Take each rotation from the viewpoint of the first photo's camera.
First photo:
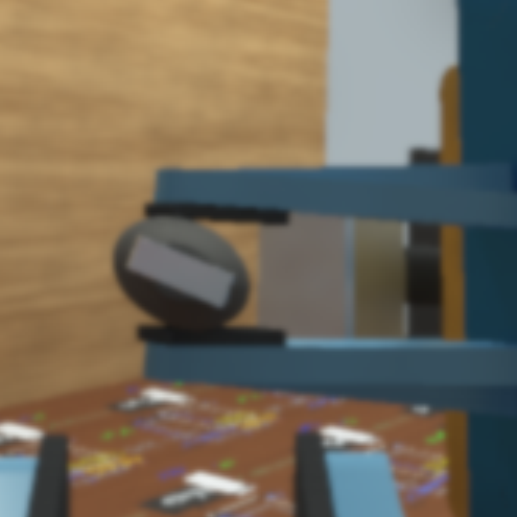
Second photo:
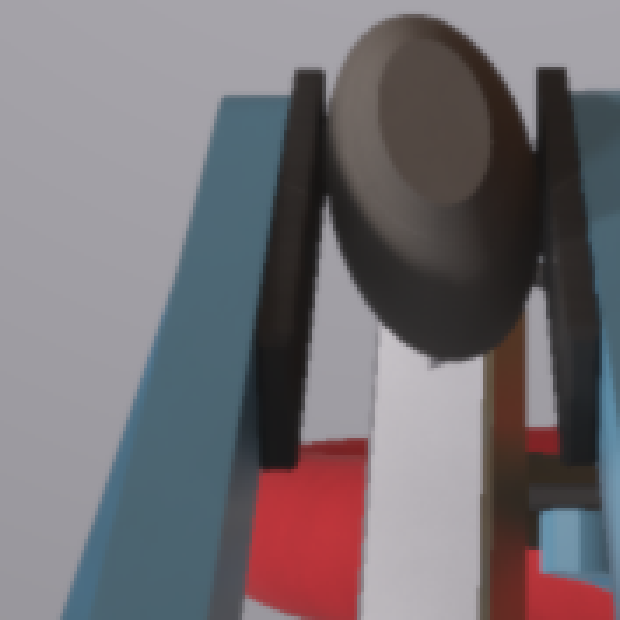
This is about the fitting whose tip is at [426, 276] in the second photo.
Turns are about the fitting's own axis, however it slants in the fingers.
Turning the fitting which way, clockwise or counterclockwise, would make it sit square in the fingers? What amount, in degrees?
19 deg counterclockwise

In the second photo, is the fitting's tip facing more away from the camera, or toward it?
away
